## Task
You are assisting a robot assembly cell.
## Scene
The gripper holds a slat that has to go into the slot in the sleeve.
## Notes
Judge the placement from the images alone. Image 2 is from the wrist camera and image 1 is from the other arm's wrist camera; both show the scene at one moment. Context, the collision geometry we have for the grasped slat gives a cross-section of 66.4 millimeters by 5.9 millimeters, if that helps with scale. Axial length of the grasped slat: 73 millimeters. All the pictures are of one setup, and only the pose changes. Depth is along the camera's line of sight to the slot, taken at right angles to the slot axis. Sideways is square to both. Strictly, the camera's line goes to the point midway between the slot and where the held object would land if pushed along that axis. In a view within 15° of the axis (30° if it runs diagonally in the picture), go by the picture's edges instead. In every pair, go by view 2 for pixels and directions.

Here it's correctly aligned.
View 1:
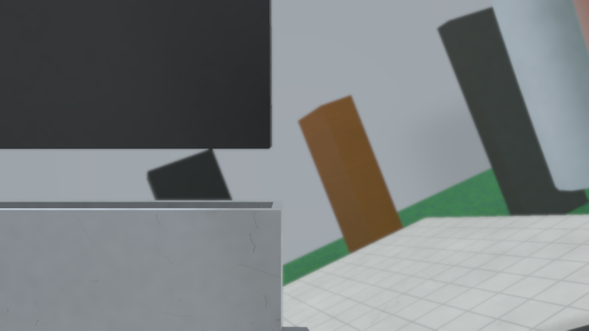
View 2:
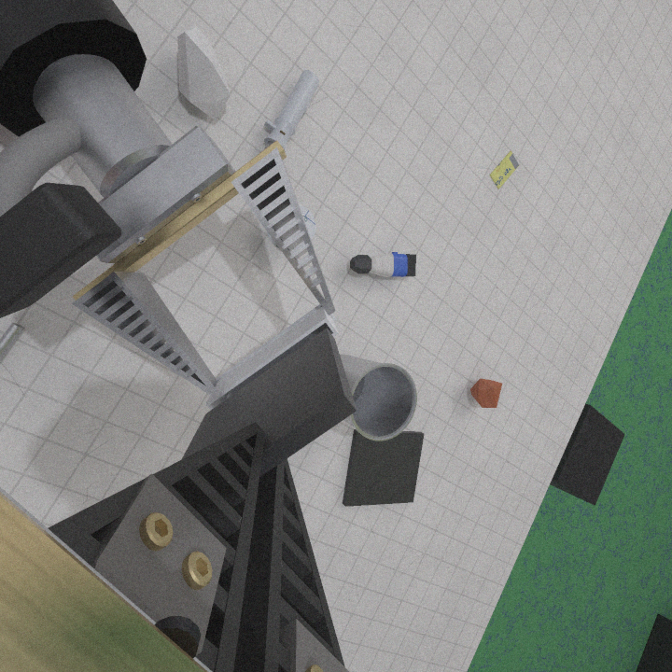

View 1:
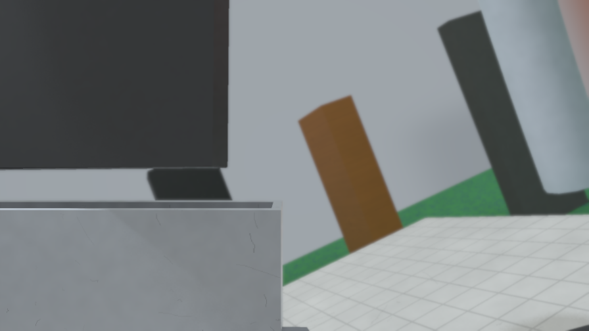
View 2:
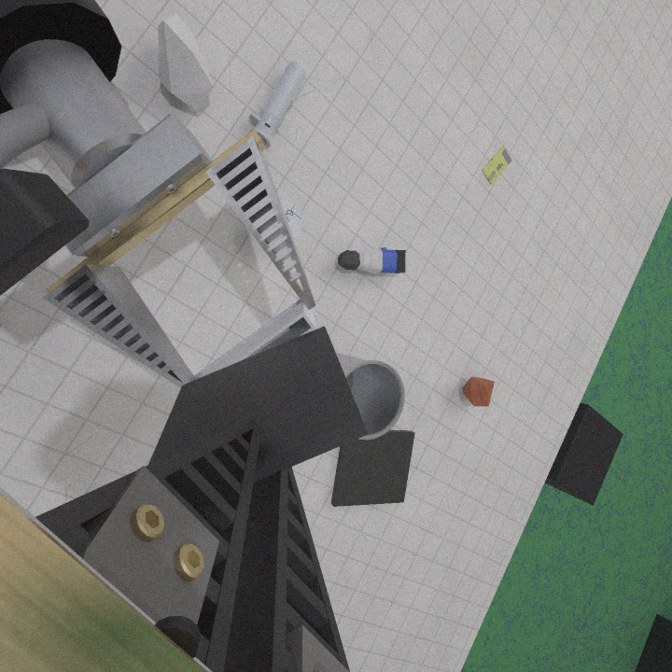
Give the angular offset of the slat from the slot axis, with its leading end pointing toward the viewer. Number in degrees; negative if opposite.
4

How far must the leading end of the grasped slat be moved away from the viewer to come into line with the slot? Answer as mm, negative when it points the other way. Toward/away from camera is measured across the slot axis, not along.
5.5

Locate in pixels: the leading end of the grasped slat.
(256, 360)

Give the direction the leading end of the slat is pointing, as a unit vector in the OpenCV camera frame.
[-0.16, -0.35, 0.92]
